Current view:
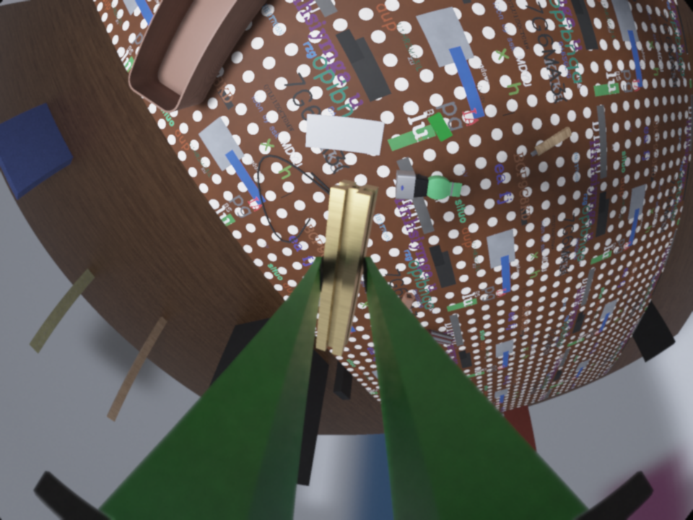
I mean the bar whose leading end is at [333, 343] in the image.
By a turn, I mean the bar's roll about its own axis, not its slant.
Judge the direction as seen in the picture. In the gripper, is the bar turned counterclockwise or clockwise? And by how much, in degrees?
19 degrees clockwise
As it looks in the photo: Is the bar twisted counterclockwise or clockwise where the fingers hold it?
Clockwise
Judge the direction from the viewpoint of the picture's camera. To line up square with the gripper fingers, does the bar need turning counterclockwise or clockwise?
Counterclockwise
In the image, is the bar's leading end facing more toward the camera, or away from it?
Away
